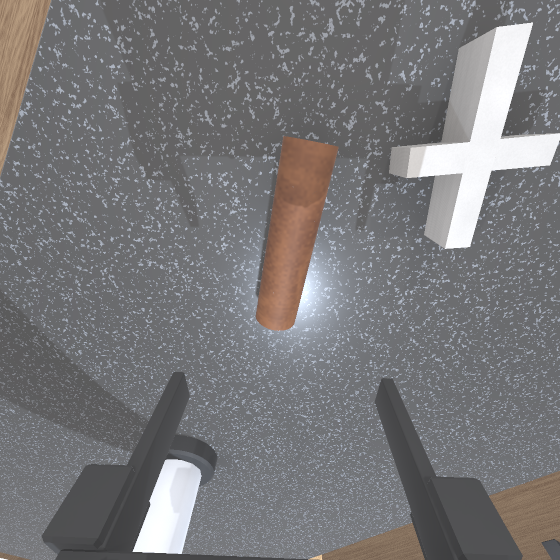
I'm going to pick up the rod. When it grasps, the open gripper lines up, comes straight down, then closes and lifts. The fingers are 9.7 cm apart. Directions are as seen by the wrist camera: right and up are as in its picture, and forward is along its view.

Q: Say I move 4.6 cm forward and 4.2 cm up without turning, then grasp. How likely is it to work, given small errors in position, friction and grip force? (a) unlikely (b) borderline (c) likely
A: a

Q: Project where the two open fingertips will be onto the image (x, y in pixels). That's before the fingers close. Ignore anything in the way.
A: [211, 296] and [351, 299]

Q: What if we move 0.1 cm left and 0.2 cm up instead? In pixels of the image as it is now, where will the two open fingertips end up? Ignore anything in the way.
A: [185, 381] and [375, 387]

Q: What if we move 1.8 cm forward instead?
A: [198, 372] and [365, 377]
